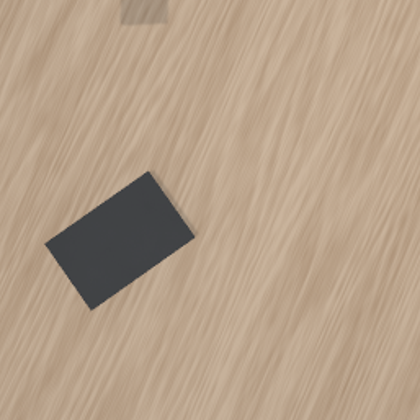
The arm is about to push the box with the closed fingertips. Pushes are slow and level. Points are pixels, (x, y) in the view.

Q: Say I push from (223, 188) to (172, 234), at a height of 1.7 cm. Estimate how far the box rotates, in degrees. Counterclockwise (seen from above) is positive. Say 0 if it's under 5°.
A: -15
